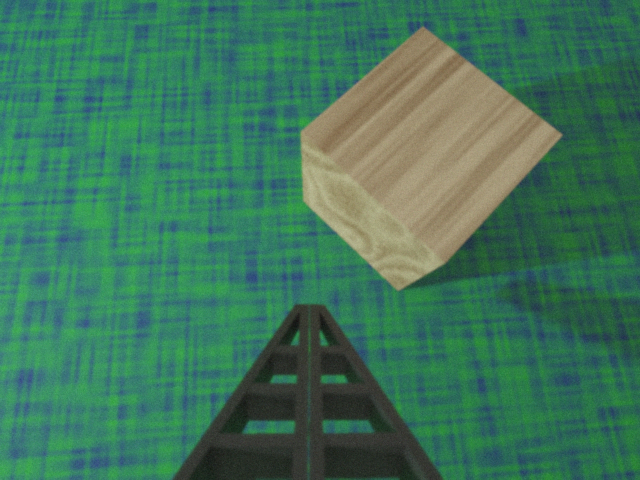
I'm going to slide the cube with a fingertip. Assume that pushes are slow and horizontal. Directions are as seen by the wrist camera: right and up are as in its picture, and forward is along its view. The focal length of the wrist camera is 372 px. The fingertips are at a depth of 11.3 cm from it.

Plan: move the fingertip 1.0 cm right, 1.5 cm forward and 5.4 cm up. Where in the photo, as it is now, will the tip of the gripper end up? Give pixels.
(339, 145)

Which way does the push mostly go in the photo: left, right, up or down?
up

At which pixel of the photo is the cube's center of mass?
(408, 174)

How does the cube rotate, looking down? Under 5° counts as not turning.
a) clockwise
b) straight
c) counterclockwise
a
